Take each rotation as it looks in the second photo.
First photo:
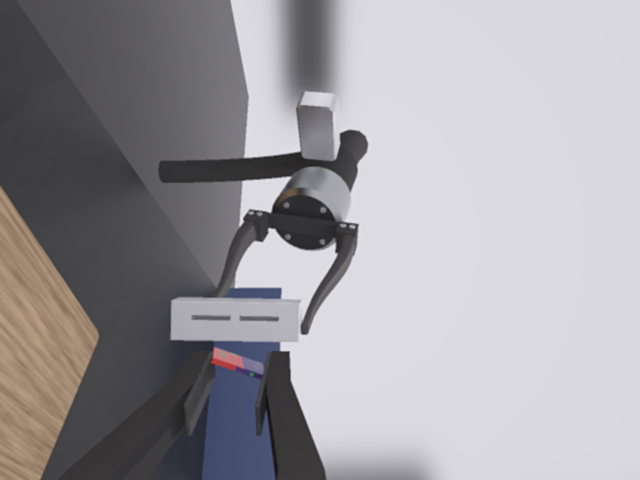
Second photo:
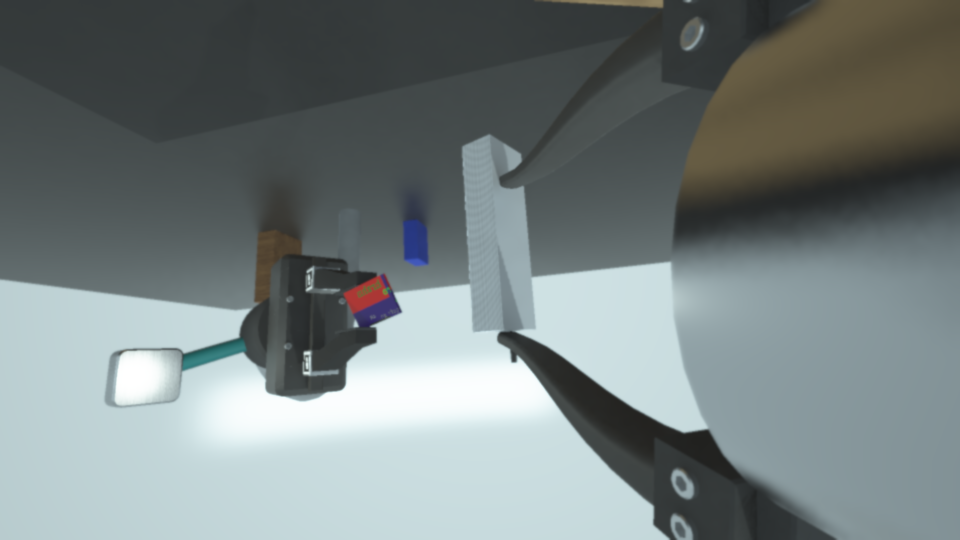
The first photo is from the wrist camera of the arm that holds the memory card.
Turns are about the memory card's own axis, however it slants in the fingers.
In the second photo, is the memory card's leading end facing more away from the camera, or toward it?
toward
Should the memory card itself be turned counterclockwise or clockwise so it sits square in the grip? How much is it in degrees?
21° clockwise
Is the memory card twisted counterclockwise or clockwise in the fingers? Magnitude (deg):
21° counterclockwise
